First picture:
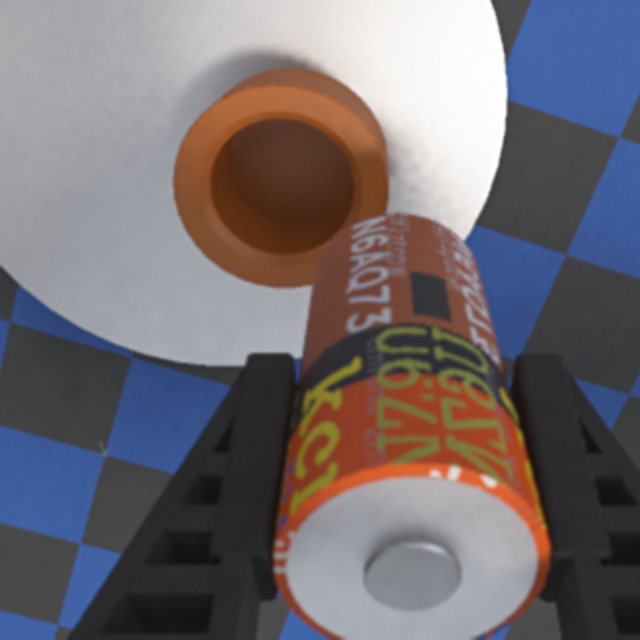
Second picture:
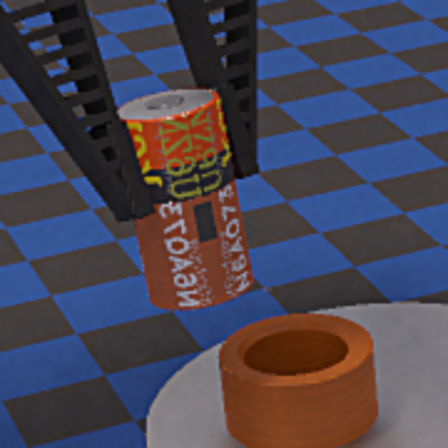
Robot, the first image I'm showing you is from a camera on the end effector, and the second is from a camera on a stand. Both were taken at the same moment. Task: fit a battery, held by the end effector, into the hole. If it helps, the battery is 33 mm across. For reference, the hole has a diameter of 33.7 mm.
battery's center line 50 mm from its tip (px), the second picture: [172, 138]
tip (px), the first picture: [396, 286]
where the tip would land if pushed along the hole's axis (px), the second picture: [210, 366]
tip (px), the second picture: [202, 290]
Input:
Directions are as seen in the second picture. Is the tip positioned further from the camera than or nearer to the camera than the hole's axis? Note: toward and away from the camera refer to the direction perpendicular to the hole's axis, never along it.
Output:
nearer
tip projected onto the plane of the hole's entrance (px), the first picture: [393, 235]
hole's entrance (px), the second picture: [295, 347]
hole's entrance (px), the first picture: [281, 191]
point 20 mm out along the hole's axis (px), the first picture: [267, 222]
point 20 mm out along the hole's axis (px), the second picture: [290, 291]
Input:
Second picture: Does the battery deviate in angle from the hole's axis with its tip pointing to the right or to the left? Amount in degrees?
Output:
right, 5°
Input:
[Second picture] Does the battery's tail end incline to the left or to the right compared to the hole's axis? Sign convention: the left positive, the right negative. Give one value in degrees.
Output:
5
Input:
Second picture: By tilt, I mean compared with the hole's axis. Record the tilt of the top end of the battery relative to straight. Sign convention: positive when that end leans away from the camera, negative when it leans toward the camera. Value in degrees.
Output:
5°
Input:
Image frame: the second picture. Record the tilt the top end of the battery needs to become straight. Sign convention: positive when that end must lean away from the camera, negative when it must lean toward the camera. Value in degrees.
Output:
-5°
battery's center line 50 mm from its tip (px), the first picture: [407, 493]
